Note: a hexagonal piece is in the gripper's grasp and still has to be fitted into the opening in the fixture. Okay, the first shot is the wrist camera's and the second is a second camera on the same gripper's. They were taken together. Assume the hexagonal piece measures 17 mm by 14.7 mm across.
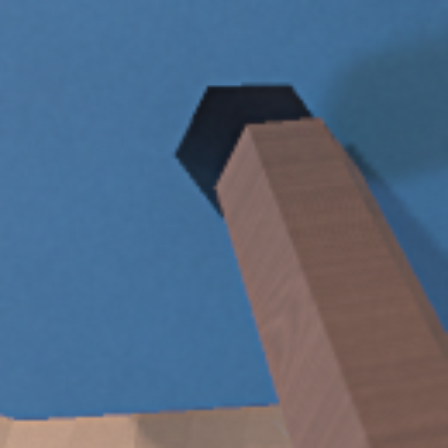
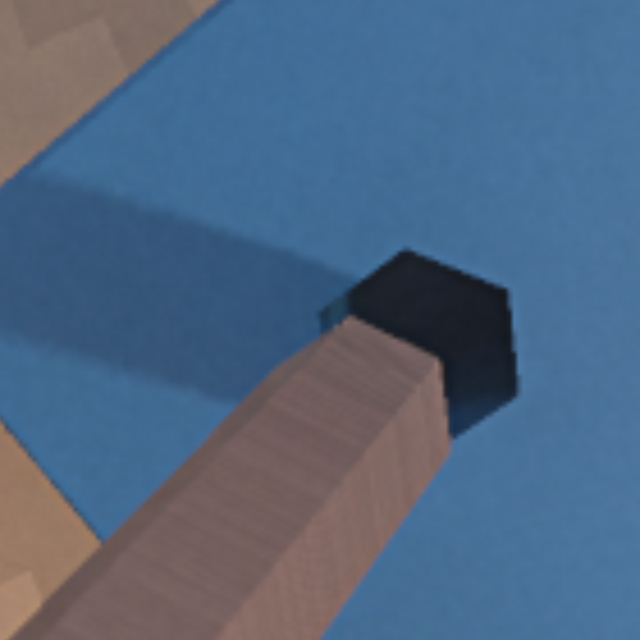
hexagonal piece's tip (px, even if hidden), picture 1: [288, 177]
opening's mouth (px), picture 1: [255, 151]
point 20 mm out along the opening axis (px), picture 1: [240, 205]
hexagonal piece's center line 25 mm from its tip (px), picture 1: [325, 266]
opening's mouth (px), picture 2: [418, 353]
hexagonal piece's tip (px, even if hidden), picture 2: [365, 406]
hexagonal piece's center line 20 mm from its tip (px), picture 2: [289, 496]
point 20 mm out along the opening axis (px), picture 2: [400, 423]
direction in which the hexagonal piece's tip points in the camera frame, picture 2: [0.44, -0.42, 0.79]
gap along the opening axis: 8.9 mm
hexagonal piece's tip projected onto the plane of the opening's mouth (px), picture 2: [374, 376]
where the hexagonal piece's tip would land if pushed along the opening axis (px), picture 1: [292, 155]

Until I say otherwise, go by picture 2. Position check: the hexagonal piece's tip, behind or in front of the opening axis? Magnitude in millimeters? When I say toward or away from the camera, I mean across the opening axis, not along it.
3.1 mm behind

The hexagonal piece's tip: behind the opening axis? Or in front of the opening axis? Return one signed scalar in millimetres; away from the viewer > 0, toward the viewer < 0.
3.1

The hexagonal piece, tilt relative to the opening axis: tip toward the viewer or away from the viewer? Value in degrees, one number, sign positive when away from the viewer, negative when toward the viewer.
-7

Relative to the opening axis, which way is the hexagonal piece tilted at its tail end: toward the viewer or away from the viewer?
away

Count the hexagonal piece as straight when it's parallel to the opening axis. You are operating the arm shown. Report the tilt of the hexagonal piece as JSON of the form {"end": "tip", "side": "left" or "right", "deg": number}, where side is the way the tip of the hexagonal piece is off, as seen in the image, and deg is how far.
{"end": "tip", "side": "right", "deg": 11}

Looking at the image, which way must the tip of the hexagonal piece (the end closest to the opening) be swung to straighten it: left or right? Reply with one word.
left
